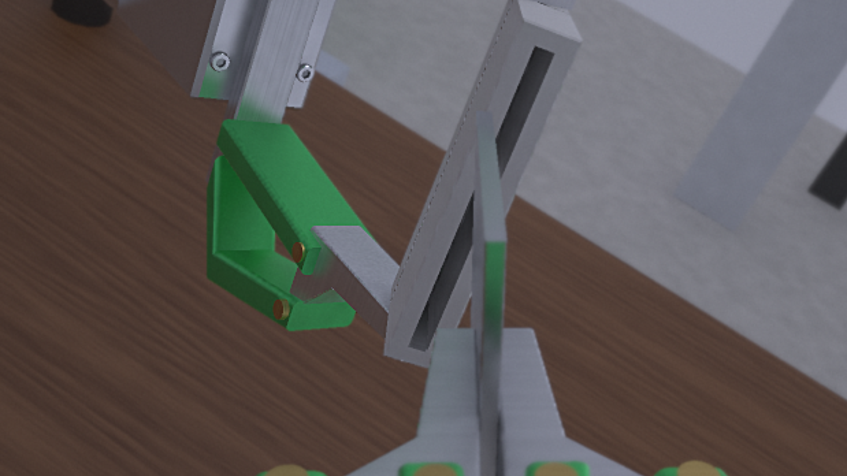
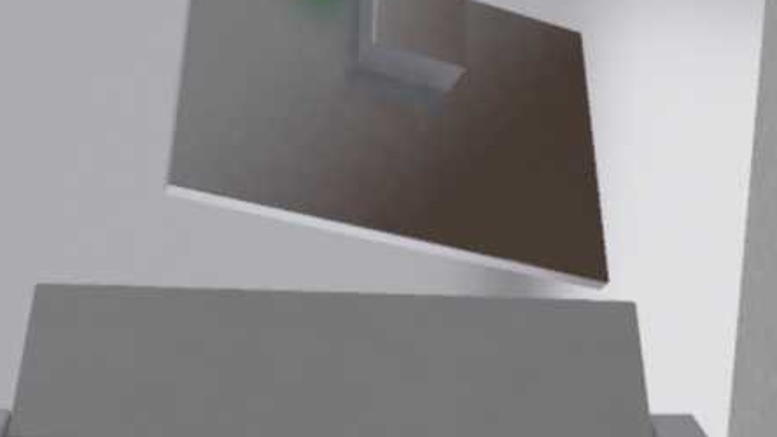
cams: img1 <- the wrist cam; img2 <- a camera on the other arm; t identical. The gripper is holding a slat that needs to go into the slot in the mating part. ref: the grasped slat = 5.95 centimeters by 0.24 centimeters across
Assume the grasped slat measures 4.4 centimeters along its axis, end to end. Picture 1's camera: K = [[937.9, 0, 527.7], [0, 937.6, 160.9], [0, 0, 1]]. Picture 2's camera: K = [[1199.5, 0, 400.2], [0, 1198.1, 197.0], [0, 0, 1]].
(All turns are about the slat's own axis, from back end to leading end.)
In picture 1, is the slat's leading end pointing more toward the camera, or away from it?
Away
